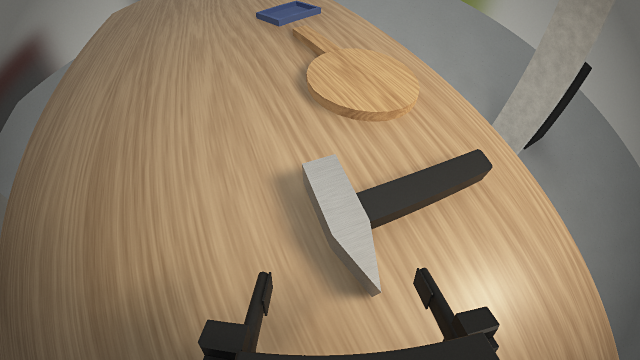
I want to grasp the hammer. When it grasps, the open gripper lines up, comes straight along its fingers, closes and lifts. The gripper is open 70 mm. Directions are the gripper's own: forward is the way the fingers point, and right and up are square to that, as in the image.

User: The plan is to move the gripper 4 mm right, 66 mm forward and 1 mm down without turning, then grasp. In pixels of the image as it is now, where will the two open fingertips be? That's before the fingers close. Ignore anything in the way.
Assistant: (291, 220) and (388, 220)

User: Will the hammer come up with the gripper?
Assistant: Yes.
